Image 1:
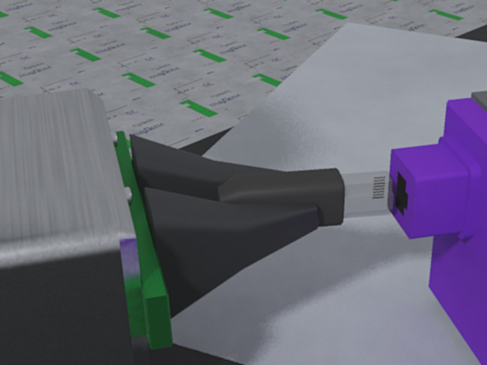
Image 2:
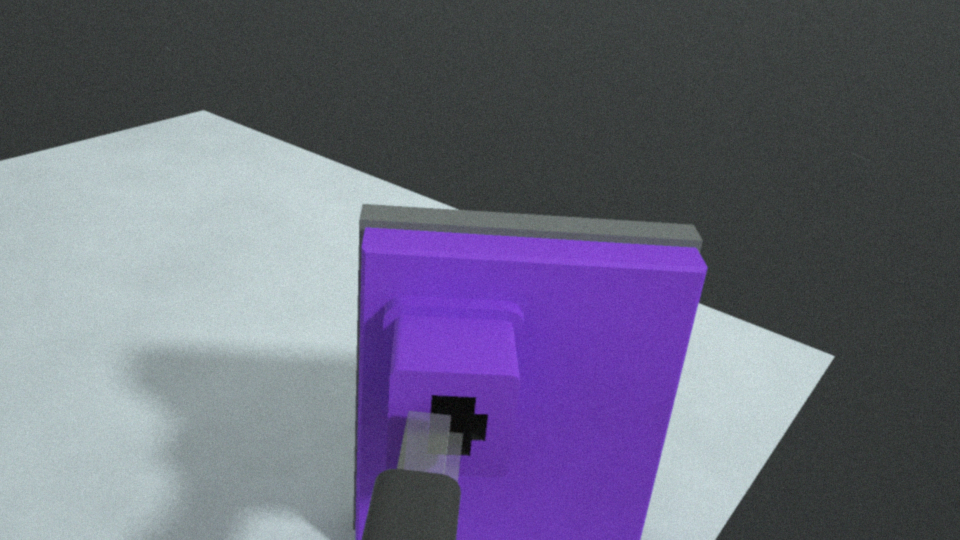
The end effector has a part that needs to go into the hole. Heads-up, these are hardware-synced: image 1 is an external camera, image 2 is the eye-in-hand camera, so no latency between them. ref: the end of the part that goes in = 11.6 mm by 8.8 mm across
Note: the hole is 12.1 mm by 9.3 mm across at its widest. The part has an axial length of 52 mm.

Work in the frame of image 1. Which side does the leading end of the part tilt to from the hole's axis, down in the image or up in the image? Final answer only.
Down

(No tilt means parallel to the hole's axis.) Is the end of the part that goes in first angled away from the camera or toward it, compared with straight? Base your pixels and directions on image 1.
toward

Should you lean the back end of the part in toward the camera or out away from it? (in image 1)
toward

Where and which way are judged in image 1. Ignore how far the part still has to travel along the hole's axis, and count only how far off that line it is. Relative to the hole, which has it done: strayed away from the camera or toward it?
away

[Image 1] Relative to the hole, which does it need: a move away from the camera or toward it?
toward
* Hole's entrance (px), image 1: [400, 193]
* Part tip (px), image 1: [389, 192]
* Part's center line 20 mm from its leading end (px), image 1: [323, 197]
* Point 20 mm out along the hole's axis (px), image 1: [336, 201]
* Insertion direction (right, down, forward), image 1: [0.97, -0.12, 0.19]
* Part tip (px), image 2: [427, 441]
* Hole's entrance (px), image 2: [451, 426]
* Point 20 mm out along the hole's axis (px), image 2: [452, 518]
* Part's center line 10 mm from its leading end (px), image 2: [420, 485]
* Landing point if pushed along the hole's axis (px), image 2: [427, 431]
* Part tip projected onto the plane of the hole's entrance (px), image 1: [396, 191]

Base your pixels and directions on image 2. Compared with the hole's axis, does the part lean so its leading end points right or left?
Right
